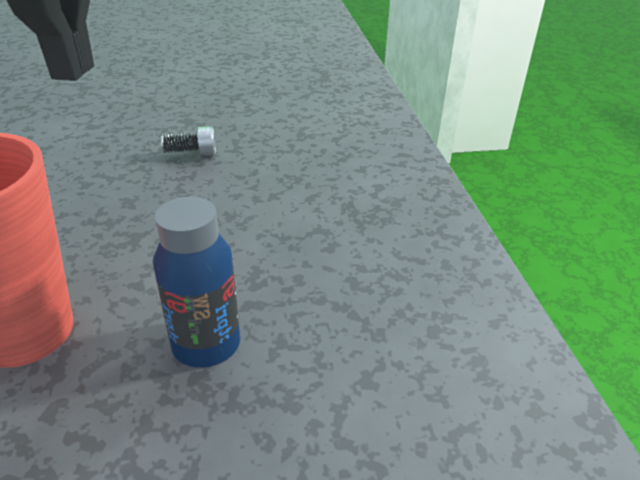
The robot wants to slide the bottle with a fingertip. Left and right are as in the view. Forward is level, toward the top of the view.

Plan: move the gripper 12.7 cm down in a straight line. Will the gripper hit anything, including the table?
Yes
